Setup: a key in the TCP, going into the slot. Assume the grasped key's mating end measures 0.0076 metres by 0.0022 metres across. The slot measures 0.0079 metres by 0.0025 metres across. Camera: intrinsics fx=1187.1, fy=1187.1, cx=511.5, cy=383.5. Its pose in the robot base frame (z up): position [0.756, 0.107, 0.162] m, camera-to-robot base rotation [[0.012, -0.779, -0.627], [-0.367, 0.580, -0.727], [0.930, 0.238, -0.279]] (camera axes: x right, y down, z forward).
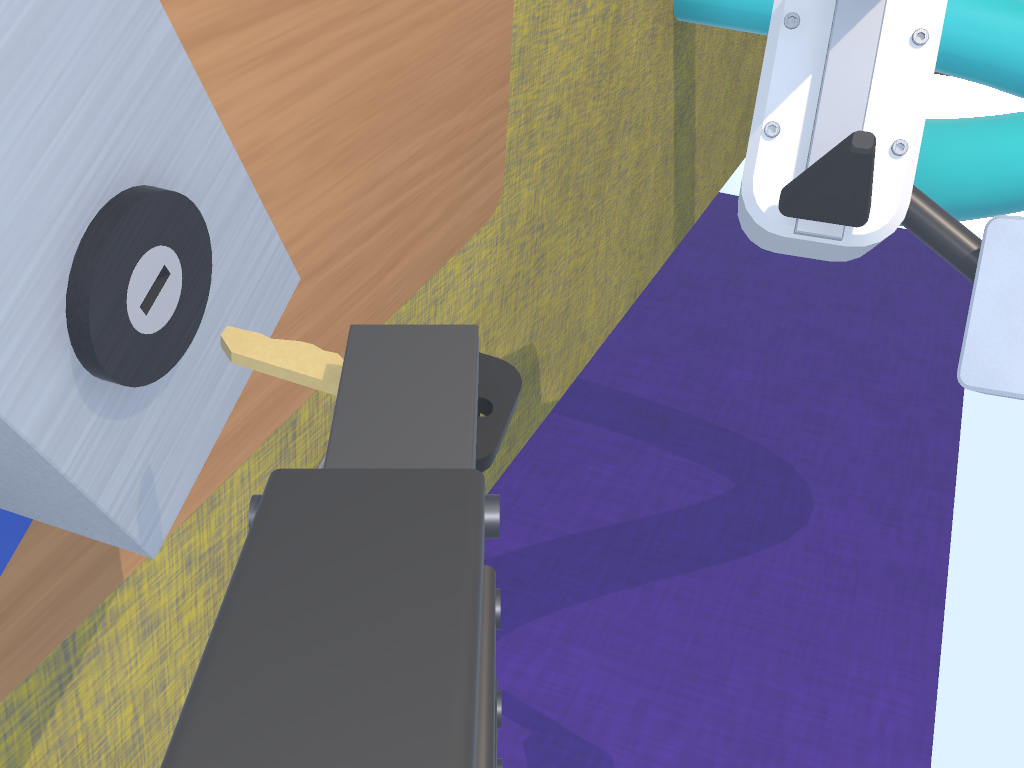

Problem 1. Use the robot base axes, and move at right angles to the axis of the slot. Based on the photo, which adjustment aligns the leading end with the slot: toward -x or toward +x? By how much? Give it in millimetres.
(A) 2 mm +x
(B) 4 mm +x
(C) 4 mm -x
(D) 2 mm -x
B
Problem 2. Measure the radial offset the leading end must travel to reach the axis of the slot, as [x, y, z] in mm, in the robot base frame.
[4.0, -1.6, 0.0]
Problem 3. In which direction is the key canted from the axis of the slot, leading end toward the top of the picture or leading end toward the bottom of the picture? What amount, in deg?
2.5° up
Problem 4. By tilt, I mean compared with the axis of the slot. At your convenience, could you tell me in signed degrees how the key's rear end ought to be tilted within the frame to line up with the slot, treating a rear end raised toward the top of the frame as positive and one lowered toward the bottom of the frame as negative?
+2.5°
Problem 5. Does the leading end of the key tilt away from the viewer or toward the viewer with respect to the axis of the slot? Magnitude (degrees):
10.5° toward
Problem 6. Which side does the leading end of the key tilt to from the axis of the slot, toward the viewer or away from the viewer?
toward
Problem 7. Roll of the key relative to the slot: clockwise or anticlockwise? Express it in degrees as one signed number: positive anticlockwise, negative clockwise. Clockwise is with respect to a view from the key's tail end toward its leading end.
-21.3
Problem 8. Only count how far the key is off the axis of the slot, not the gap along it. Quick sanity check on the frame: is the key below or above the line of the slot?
Below
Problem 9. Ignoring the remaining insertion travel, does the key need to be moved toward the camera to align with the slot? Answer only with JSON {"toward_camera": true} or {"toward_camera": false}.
{"toward_camera": true}
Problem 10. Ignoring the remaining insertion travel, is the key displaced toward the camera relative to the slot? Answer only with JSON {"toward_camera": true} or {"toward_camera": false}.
{"toward_camera": false}
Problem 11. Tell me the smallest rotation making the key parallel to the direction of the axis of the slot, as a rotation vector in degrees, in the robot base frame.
[-6, 9, 0]
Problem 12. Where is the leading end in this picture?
(224, 335)
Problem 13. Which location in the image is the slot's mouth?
(155, 290)
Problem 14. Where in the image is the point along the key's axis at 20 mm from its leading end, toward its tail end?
(350, 374)
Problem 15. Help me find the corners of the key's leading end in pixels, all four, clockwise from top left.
(227, 325), (227, 336), (220, 346), (220, 334)
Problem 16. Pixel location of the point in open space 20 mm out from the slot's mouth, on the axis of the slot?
(271, 319)
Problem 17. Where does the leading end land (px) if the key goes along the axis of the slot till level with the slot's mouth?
(153, 317)
